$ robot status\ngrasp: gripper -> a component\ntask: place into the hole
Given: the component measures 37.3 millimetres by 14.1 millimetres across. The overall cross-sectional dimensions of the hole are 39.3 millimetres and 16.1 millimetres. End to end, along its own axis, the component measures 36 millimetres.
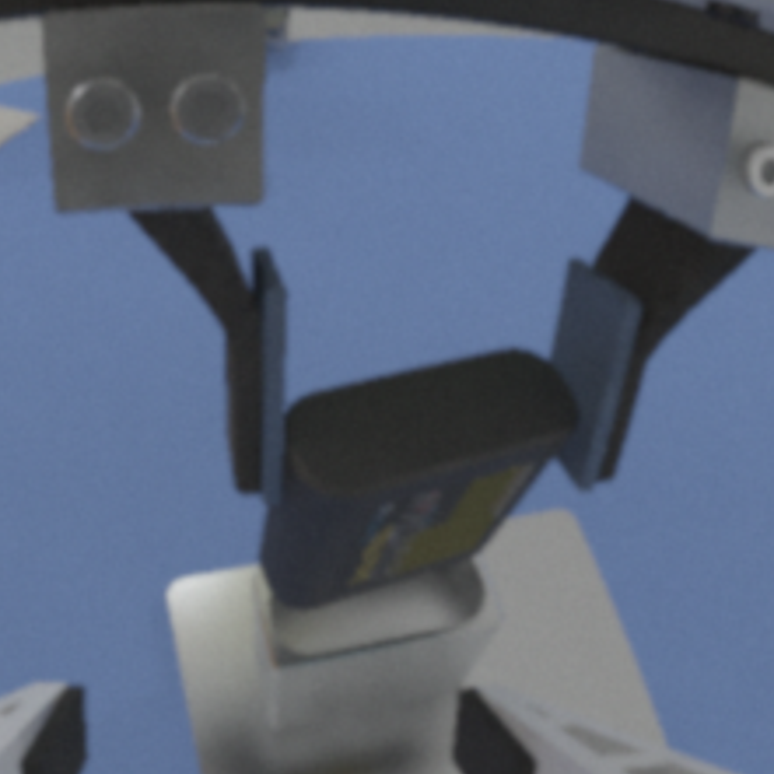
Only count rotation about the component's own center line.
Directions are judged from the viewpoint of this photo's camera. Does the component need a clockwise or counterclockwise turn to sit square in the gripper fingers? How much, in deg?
clockwise, 15°
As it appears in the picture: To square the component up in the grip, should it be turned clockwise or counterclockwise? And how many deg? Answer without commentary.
clockwise, 15°
